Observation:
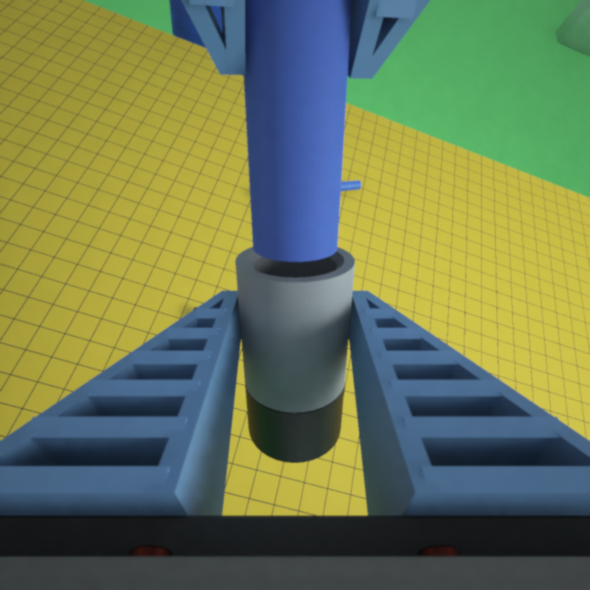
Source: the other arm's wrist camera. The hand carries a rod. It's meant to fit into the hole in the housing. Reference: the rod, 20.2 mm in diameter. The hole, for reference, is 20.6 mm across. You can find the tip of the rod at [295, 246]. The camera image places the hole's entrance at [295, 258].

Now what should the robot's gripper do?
It's lined up and straight, so guide it straight in.

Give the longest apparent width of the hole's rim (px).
85 px

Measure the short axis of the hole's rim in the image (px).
29 px

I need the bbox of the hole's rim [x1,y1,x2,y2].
[252, 245, 337, 274]

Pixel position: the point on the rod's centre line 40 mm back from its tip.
[295, 43]

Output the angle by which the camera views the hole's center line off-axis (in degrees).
70 deg

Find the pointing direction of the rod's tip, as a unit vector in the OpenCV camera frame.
[0.00, 0.90, 0.44]

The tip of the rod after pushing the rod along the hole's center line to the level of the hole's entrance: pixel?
[295, 258]

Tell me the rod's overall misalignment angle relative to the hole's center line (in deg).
0 deg
